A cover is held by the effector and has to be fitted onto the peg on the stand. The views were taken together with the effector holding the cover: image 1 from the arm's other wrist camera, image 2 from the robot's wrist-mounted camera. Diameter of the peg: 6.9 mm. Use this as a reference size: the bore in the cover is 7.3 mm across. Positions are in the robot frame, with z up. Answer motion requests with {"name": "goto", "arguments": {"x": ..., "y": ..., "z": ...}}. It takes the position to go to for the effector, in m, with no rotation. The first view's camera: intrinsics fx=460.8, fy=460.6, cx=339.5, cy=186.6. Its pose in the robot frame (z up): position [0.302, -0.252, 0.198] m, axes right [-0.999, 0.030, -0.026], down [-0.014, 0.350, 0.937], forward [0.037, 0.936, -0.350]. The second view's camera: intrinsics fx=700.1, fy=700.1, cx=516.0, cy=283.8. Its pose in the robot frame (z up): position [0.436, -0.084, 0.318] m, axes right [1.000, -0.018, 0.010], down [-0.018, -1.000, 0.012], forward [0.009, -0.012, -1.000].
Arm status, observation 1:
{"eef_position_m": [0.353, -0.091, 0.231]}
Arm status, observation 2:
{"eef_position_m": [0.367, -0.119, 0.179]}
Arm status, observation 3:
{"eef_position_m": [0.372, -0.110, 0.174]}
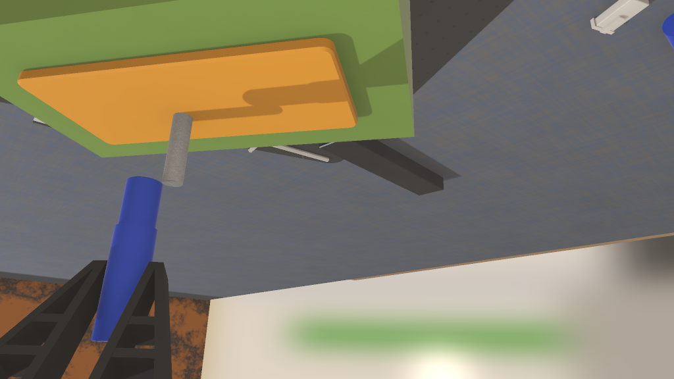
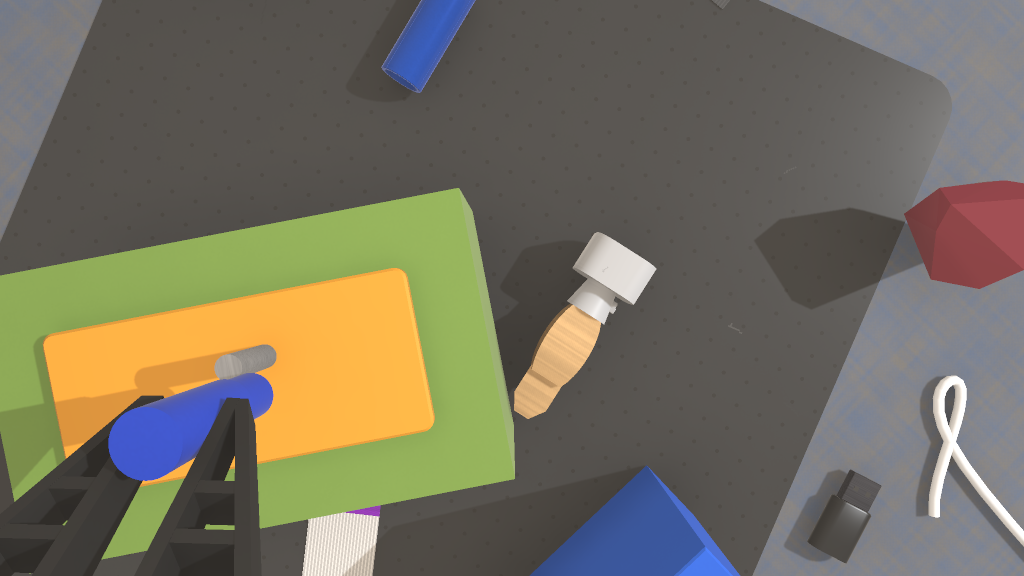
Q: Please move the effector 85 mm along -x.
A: {"name": "goto", "arguments": {"x": 0.287, "y": -0.110, "z": 0.174}}
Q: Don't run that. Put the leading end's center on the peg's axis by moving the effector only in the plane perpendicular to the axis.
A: {"name": "goto", "arguments": {"x": 0.366, "y": -0.103, "z": 0.174}}
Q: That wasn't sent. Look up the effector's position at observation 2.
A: [0.367, -0.119, 0.179]
